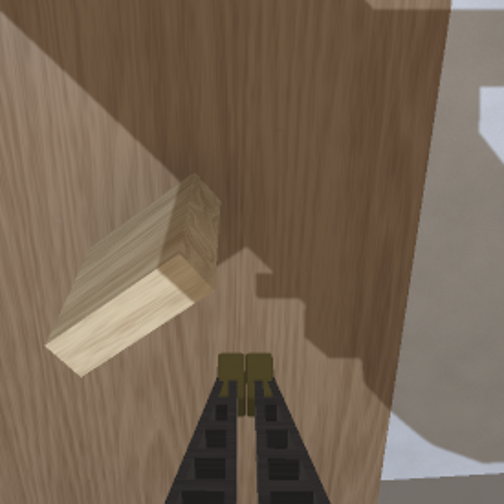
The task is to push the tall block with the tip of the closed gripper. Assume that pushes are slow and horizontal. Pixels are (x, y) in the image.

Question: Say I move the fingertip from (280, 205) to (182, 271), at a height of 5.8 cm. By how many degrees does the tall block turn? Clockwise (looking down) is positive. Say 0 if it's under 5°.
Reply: 0
